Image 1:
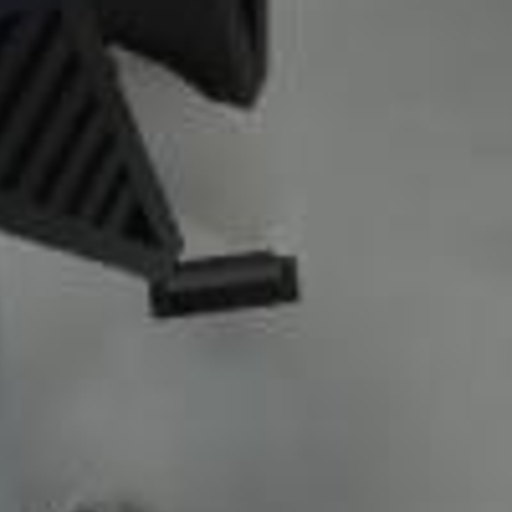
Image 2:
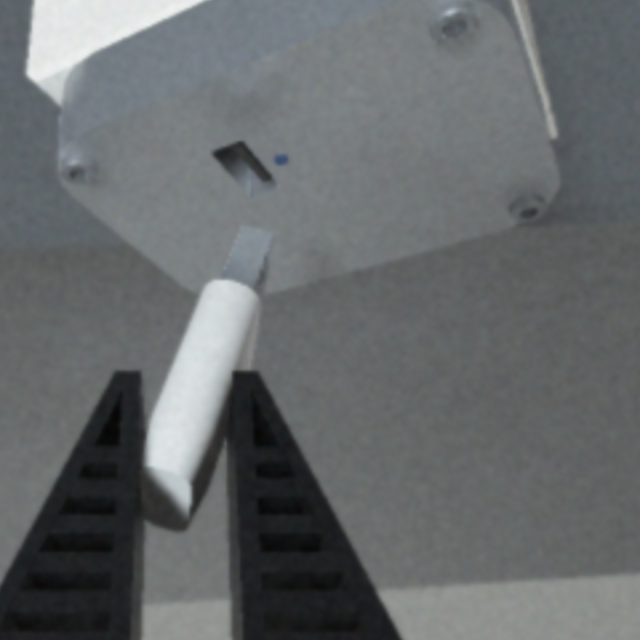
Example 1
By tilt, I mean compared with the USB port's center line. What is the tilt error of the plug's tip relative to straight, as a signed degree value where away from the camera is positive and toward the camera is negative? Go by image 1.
+10°
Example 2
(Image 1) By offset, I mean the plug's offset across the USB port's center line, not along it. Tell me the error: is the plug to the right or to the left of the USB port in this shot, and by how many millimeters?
To the right, 1 millimeter
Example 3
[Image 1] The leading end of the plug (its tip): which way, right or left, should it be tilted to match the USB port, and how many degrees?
Left, 19°
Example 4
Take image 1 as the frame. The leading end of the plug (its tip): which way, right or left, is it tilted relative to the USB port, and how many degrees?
Right, 19°
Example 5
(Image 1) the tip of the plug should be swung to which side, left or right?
left
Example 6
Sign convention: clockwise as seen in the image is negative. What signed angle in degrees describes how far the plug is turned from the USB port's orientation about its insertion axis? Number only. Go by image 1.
-31
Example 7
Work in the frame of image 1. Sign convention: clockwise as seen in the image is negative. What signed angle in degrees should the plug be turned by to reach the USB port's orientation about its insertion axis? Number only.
31
